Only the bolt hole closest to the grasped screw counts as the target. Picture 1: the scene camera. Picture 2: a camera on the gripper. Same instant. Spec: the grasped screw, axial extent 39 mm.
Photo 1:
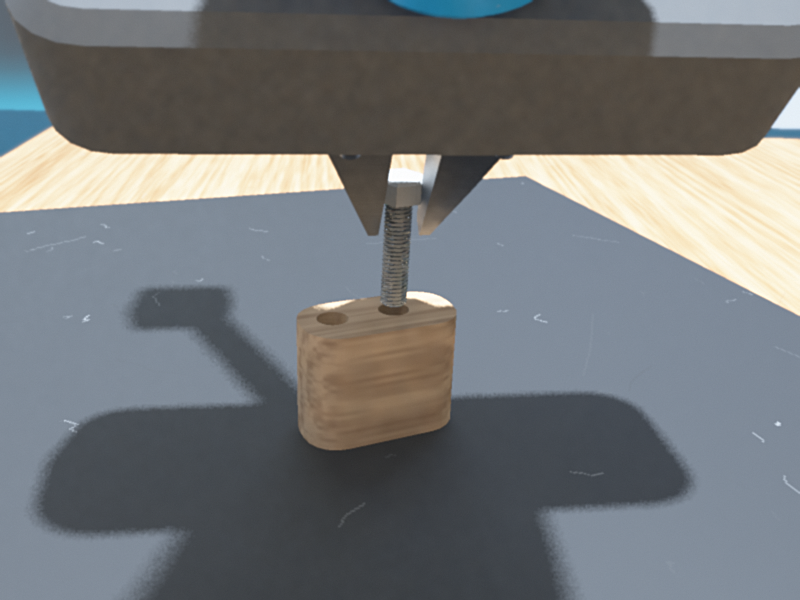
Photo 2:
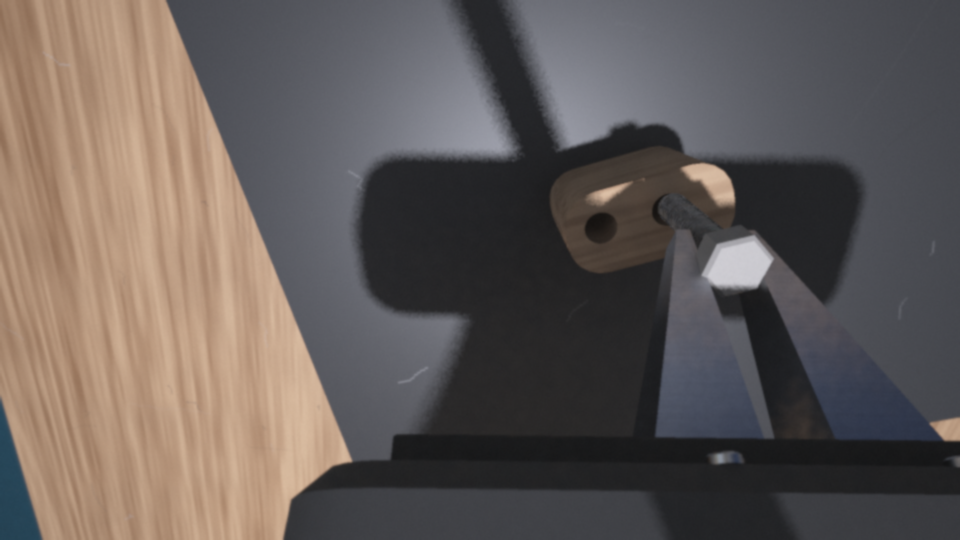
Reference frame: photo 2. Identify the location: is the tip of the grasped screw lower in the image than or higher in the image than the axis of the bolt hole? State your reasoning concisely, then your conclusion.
Tip at x=672, y=206, bolt hole at x=668, y=209
Gap along the axis ≈ 1.9 mm
Pushed straight in, it lands at x=669, y=204
Its miss has a component of 5.0 px up in the image
Scale that way ≈ 3.57 px/mm
Offset = 5.0 / 3.57 = 1.4 mm
Answer: higher

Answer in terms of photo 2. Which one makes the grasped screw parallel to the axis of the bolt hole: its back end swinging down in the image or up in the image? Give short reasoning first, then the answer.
Tip at x=672, y=206
30 mm back along its center line: x=720, y=251
If it were straight, that would be at x=721, y=240
The difference has a component of 10.9 px down in the image
At about 4.45 px/mm, that's 10.9 / 4.45 = 2.4 mm
Its back end leans asin(2.4 / 30) = 5° that way, so its tip points up in the image
Answer: up
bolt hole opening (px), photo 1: x=393, y=309
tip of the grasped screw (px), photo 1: x=393, y=301
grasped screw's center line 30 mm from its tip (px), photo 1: x=398, y=205
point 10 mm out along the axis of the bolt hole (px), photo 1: x=394, y=277
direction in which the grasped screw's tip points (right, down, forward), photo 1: [-0.05, 0.88, 0.46]
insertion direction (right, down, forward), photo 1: [-0.03, 0.92, 0.39]
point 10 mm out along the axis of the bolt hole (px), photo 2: x=682, y=219
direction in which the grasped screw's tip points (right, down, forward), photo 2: [-0.01, -0.42, 0.91]
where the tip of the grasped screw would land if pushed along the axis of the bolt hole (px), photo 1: x=393, y=307

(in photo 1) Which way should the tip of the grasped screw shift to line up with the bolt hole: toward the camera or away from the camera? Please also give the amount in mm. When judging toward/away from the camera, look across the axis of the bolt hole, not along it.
toward, 1.4 mm

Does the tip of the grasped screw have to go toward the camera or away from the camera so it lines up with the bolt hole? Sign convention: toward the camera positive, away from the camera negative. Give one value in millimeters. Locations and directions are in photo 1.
1.4

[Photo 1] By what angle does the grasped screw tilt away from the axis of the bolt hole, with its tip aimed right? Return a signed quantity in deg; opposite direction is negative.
-1

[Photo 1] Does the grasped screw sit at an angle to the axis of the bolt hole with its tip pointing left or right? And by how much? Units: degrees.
left, 1 deg
